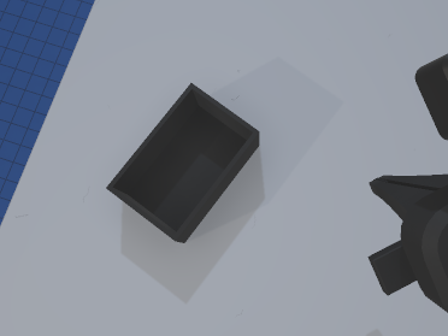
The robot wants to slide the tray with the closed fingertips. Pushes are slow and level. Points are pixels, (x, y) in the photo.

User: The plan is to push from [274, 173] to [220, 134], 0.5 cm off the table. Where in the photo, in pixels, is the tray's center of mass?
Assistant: [188, 166]

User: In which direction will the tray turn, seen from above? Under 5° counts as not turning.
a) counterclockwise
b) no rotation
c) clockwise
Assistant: a
